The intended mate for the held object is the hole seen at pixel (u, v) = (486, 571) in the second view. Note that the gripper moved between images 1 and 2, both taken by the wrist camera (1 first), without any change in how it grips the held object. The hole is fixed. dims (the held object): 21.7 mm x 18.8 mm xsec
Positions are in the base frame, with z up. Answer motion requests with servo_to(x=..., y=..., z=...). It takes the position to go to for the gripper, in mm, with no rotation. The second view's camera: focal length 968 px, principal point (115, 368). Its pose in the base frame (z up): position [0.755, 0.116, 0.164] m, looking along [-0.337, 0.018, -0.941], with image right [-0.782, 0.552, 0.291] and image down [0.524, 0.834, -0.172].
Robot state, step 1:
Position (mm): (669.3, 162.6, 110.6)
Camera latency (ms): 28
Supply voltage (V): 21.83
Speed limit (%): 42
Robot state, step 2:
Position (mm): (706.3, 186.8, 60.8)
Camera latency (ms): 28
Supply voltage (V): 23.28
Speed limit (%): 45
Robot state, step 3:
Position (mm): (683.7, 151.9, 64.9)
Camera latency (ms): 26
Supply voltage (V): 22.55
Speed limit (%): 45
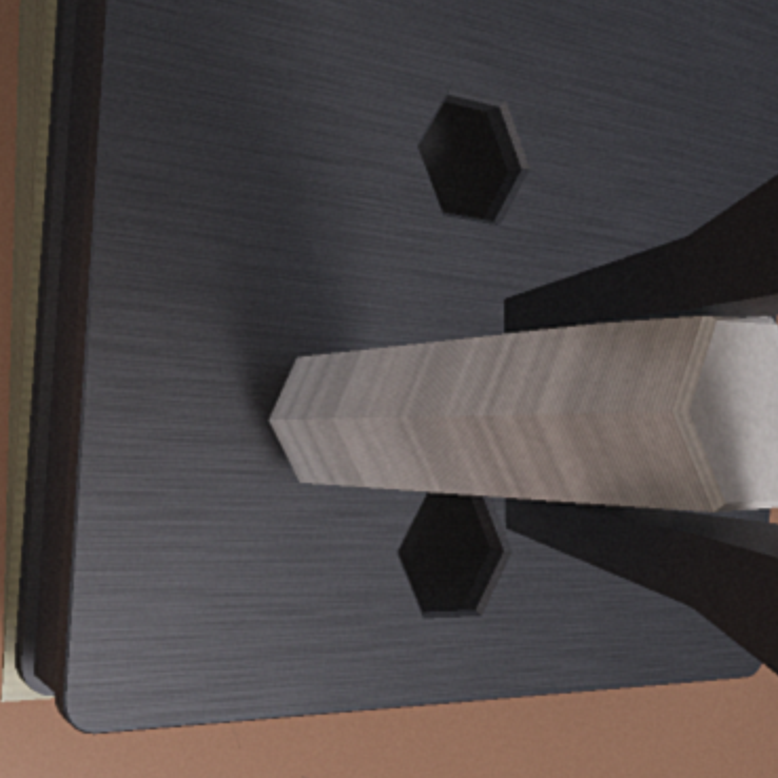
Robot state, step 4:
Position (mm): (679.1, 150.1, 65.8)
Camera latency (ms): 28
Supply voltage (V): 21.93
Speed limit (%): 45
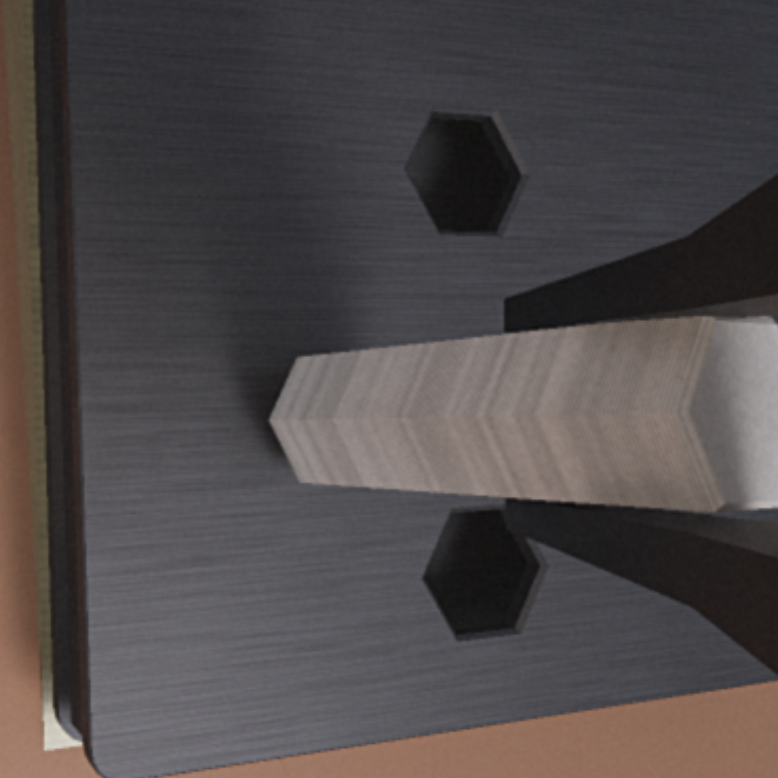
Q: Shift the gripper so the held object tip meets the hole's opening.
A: servo_to(x=665.2, y=188.5, z=58.4)

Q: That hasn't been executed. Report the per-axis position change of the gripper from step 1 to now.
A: (9.8, -12.5, -44.8)
